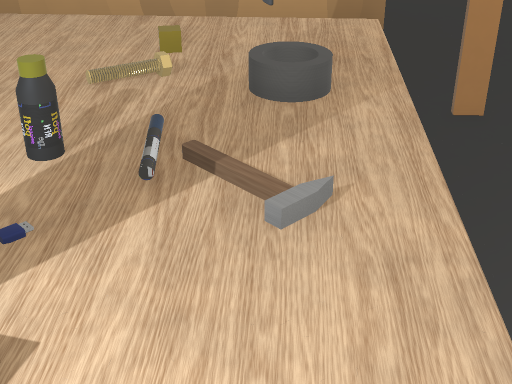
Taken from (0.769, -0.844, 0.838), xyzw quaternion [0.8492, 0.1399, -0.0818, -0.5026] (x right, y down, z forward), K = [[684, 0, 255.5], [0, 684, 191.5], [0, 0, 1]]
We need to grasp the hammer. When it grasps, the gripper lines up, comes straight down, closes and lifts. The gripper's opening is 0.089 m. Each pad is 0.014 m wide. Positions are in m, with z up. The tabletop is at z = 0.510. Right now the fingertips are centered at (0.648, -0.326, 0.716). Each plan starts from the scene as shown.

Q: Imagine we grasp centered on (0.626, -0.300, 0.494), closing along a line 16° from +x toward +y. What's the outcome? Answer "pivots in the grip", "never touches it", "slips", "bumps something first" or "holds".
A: bumps something first

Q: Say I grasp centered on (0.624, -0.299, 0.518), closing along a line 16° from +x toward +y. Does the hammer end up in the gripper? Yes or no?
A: Yes

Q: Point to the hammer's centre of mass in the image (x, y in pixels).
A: (290, 198)
